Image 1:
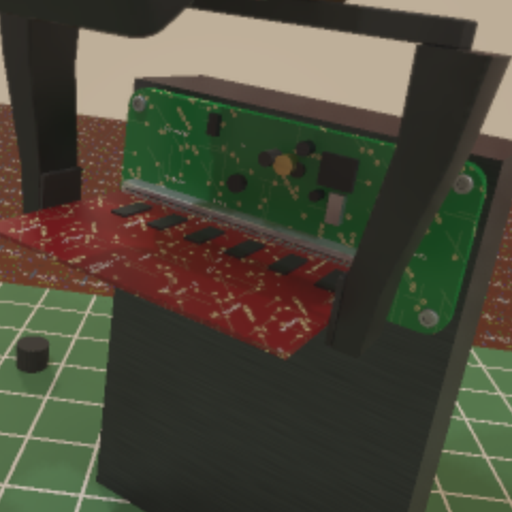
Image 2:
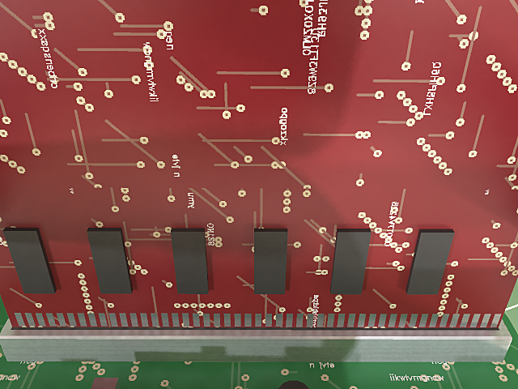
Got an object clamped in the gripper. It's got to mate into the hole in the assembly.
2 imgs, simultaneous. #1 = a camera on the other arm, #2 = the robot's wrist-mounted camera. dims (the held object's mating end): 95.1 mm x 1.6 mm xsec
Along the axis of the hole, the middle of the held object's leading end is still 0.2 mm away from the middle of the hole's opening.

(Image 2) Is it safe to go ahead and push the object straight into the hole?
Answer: Yes. It's lined up and straight, so push it straight in.
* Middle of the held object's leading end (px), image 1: [240, 229]
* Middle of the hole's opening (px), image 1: [241, 229]
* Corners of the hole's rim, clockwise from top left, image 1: [129, 188], [379, 271], [377, 278], [129, 194]
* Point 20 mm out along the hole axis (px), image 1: [206, 243]
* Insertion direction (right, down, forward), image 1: [0.54, -0.19, 0.82]
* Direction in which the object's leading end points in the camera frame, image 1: [0.54, -0.19, 0.82]
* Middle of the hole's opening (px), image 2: [255, 325]
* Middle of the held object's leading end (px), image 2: [255, 324]
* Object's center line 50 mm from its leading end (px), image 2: [256, 78]
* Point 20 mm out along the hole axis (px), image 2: [255, 246]
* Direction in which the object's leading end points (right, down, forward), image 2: [-0.01, 0.84, 0.54]
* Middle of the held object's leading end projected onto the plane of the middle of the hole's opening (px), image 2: [255, 325]
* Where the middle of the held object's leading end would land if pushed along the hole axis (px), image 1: [240, 229]
